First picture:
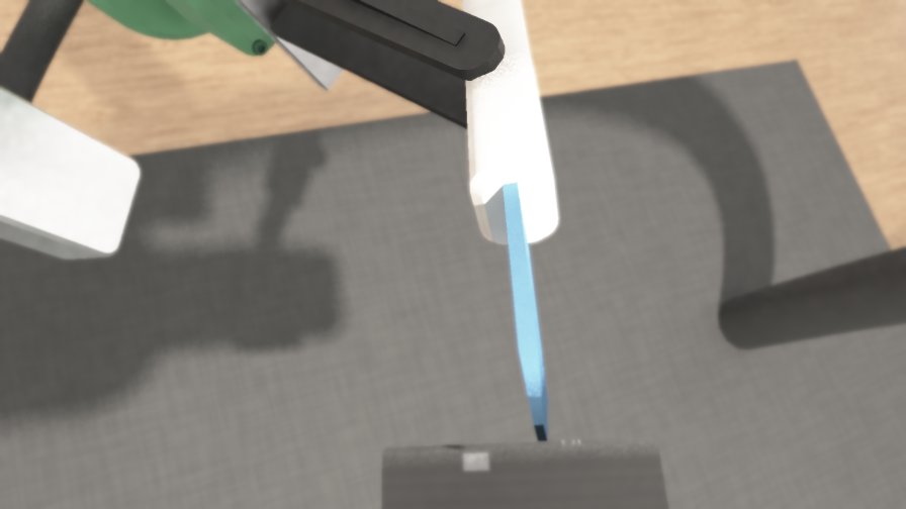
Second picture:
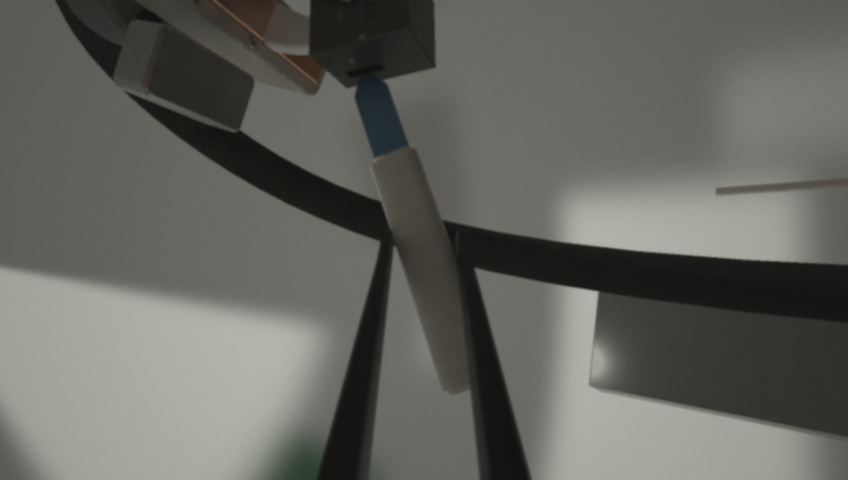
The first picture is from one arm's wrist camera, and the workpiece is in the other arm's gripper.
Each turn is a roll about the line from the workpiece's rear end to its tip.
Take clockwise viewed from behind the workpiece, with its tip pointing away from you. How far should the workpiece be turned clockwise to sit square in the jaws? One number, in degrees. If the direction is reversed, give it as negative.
+11

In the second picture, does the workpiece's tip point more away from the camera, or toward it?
away

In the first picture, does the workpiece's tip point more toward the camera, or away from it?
toward

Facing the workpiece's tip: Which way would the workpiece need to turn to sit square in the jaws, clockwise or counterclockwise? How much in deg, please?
counterclockwise, 11 deg

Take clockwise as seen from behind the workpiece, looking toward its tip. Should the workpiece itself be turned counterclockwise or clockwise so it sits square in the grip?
clockwise

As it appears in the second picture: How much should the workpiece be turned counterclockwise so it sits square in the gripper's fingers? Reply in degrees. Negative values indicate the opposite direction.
-11
